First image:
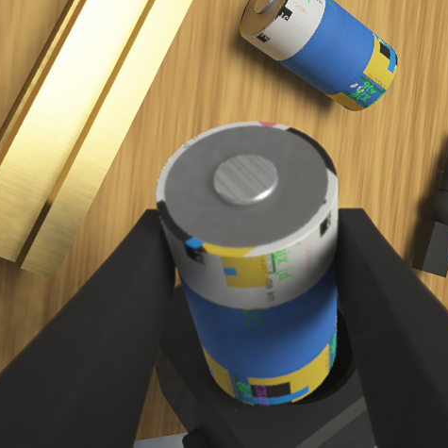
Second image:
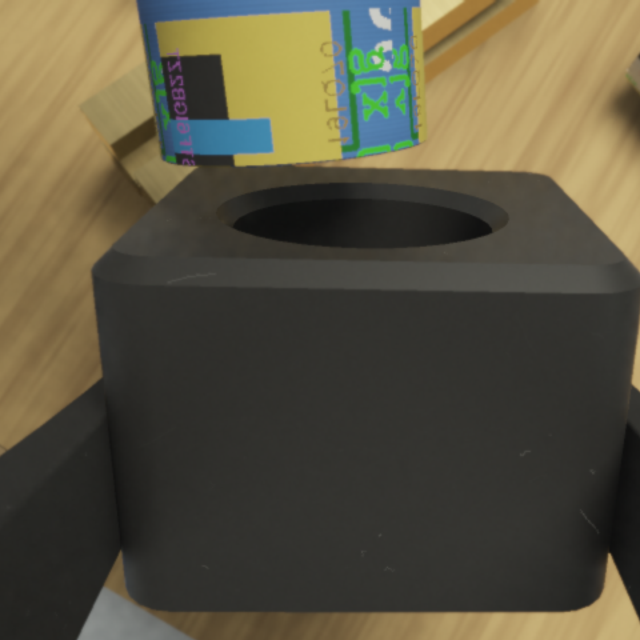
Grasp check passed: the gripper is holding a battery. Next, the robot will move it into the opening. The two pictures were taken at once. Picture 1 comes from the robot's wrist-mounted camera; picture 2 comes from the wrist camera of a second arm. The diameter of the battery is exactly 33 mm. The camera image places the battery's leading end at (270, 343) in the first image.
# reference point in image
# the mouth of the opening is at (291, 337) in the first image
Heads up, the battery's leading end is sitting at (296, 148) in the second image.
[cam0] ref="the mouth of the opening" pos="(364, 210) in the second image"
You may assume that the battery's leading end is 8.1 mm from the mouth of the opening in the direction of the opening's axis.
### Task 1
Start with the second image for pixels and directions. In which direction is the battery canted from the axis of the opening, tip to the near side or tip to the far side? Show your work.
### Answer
Tip at (296, 148)
10 mm back along its center line: (287, 64)
If it were straight, that would be at (294, 64)
The difference has a component of 0.2 px to the far side
At about 0.68 px/mm, that's 0.2 / 0.68 = 0.3 mm
Its tail end leans asin(0.3 / 10) = 2° that way, so its tip points to the near side
So: Near side

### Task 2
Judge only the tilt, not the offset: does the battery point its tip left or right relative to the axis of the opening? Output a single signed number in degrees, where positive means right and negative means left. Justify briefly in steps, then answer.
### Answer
Tip at (296, 148)
10 mm back along its center line: (287, 64)
If it were straight, that would be at (294, 64)
The difference has a component of 7.2 px left
At about 8.34 px/mm, that's 7.2 / 8.34 = 0.9 mm
Its tail end leans asin(0.9 / 10) = 5° that way, so its tip points right
So: 5

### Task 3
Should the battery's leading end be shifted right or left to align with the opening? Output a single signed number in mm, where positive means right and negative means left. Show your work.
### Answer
Tip at (296, 148), opening at (364, 210)
Gap along the axis ≈ 8.1 mm
Pushed straight in, it lands at (297, 212)
Its miss has a component of 66.7 px left
Scale that way ≈ 7.75 px/mm
Offset = 66.7 / 7.75 = 8.6 mm
So: 8.6

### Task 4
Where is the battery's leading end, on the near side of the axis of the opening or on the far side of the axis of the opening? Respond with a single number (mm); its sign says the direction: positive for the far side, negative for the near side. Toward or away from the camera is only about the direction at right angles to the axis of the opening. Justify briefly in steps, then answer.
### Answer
The second image: tip at (296, 148), opening at (364, 210)
The first image: tip at (270, 343), opening at (291, 337)
Let g be the gap along the axis, d the offset away from the second image's camera, and s the offset to the right in the second image
s ≈ -8.6 mm
In the second image it looks 7.5 mm out along the axis: 0.98 g + 0.22 d + 0.01 s = 7.5
In the first image it looks -5.2 mm across the axis (right is positive): -0.7 d + 0.71 s = -5.2
Solving: g = 8.0 mm, d = -1.3 mm
So: -1.3

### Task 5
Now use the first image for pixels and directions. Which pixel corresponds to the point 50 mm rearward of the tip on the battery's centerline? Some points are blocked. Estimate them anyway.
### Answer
(251, 219)

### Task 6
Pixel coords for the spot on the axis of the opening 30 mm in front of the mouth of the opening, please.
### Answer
(296, 271)

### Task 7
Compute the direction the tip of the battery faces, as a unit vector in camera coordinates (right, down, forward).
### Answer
[0.06, 0.66, 0.75]

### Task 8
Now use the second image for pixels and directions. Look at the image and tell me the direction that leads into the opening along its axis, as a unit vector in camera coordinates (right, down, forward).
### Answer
[-0.03, 0.93, 0.38]

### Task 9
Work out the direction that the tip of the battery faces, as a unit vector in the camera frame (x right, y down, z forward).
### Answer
[0.06, 0.93, 0.35]

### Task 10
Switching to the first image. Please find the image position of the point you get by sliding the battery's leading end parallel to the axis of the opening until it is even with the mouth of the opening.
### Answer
(270, 359)

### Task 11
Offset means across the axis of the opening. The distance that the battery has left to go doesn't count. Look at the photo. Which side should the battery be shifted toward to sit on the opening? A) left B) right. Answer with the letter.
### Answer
B

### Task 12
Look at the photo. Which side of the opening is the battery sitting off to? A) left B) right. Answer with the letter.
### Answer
A
